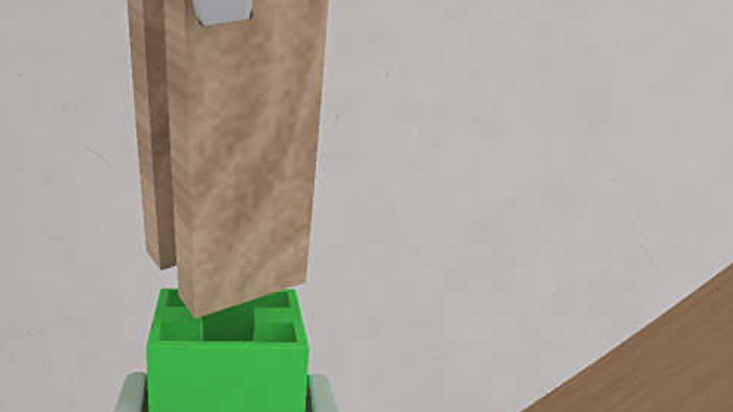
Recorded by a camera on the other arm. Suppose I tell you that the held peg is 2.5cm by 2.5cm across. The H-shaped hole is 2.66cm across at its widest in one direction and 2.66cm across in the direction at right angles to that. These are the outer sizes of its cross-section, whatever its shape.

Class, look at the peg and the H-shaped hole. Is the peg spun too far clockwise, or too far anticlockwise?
anticlockwise
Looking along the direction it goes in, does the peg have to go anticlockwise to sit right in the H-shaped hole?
No
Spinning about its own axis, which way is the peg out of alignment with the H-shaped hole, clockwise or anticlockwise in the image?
It's out anticlockwise.
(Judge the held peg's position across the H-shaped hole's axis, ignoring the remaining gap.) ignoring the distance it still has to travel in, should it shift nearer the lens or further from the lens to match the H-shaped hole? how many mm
nearer the lens, 6.4 mm
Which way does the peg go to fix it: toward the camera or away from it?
Toward the camera, 6.4 mm.
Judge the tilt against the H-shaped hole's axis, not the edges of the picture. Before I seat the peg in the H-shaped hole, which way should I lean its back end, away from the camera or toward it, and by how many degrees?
Away from the camera, by 18 degrees.
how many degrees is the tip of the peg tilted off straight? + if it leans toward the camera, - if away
-18°
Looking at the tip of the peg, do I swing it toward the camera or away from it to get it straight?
Toward
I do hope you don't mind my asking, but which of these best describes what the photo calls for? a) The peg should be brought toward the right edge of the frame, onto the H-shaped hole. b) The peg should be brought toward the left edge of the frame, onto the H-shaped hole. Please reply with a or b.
a
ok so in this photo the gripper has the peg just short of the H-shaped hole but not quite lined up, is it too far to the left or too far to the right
too far to the left
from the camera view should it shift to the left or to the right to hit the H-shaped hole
to the right
